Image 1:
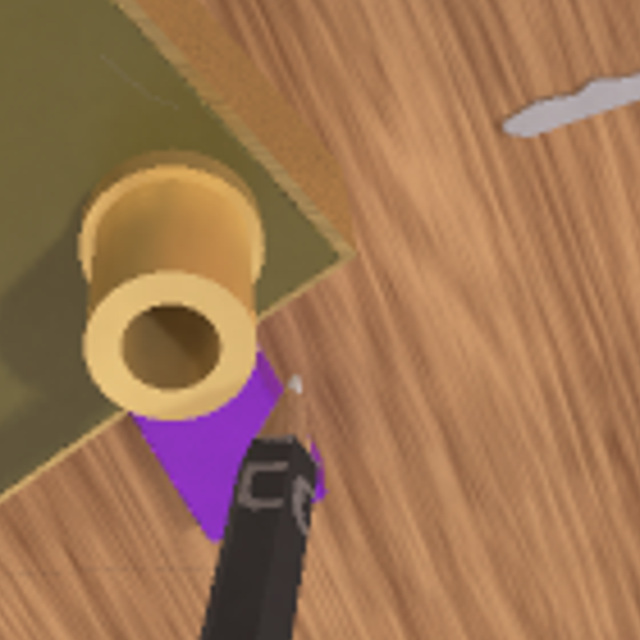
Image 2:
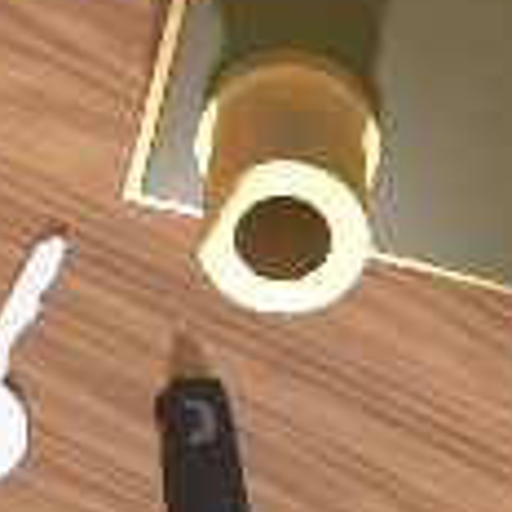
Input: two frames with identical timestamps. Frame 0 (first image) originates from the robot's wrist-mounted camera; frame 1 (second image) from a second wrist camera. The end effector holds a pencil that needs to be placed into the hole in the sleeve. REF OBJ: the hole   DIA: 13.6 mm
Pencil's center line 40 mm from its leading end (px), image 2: [203, 478]
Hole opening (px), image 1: [170, 347]
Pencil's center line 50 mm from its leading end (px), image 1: [254, 592]
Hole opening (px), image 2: [282, 239]
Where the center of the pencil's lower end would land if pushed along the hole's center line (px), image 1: [292, 352]
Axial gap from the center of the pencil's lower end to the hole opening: 6.9 mm
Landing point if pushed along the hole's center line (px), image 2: [184, 297]
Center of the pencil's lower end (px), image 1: [295, 378]
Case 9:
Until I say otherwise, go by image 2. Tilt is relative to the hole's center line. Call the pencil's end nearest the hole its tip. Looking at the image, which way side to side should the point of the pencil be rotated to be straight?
Right
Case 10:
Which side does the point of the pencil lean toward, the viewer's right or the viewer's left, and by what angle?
The viewer's left, 7.5°
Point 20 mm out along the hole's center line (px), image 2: [278, 312]
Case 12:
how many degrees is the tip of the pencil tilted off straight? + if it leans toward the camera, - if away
-3.7°
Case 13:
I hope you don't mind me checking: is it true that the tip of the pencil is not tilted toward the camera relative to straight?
Yes
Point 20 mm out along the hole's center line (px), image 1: [169, 426]
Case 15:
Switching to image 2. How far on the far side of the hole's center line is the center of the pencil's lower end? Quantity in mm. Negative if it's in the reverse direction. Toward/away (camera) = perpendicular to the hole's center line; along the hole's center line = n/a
10.6
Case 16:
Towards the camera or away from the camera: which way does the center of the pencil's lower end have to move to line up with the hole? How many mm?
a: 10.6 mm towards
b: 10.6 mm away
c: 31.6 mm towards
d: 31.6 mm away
a
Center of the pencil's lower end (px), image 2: [181, 322]
